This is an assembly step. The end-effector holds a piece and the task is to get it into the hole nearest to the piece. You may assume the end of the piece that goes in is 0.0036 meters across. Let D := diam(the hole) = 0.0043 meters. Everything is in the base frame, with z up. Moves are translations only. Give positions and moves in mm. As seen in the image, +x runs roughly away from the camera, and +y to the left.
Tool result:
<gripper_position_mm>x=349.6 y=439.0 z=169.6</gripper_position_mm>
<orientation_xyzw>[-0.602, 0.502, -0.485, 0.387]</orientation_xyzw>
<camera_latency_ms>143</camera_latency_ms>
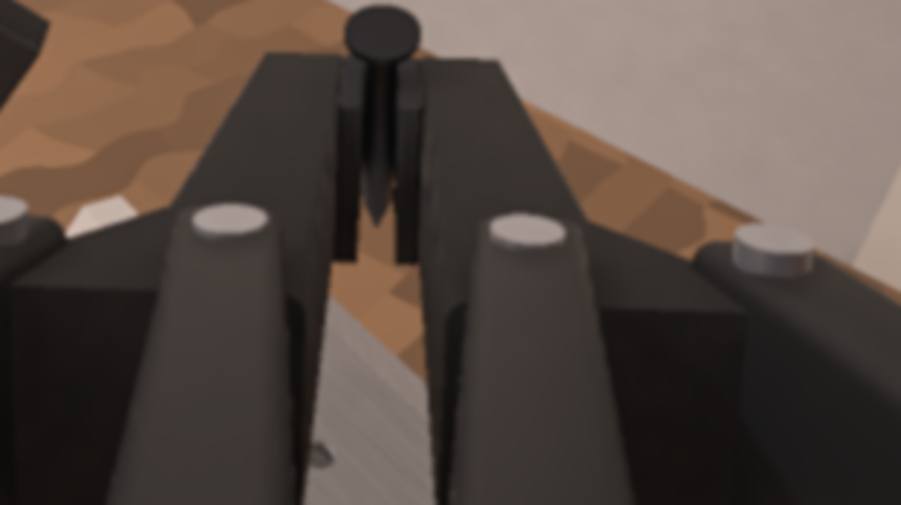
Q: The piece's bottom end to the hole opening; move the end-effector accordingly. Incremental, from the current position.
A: x=-2.1 y=-0.2 z=-35.7

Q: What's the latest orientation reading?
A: [-0.602, 0.502, -0.485, 0.387]

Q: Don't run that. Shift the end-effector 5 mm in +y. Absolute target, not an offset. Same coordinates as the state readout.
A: x=349.6 y=444.0 z=169.6
